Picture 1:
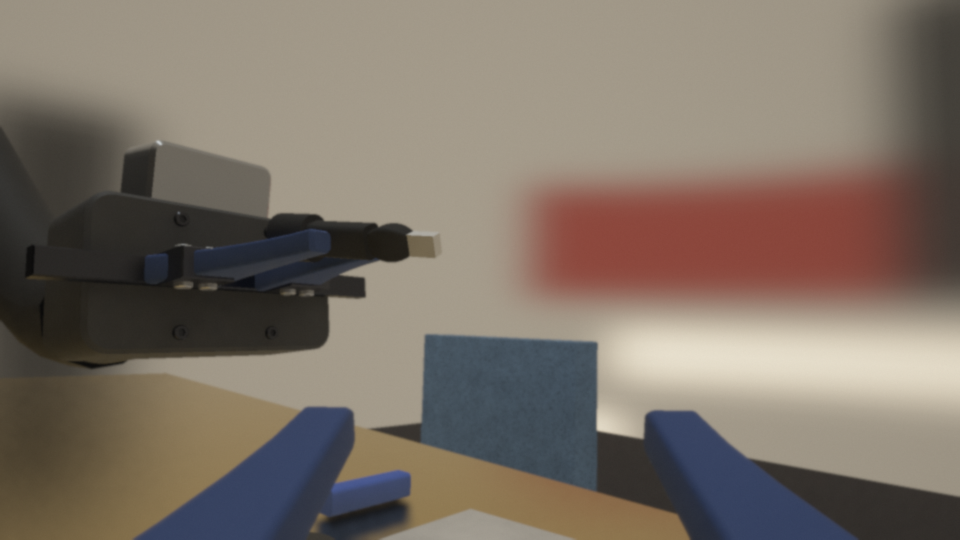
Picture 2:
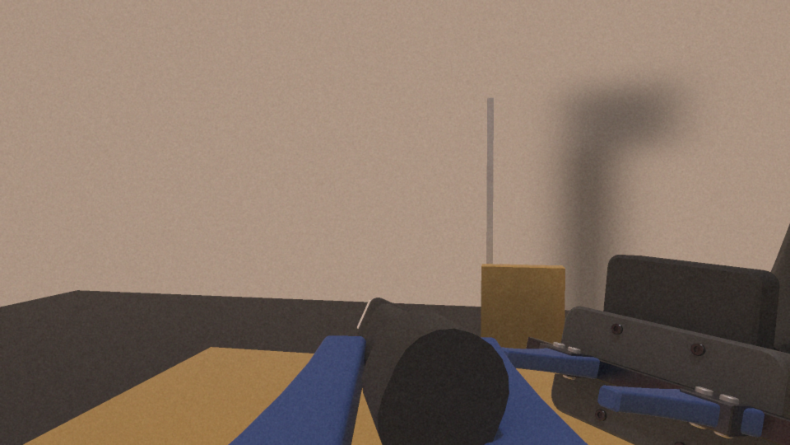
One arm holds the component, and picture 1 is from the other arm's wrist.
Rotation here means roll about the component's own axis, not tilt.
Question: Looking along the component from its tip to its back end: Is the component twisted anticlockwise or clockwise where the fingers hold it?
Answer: Anticlockwise
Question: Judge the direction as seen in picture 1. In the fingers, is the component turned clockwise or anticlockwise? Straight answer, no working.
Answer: Anticlockwise
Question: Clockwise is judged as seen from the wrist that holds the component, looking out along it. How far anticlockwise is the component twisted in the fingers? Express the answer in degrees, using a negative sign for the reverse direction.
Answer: -24
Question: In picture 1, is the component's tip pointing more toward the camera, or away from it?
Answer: Toward
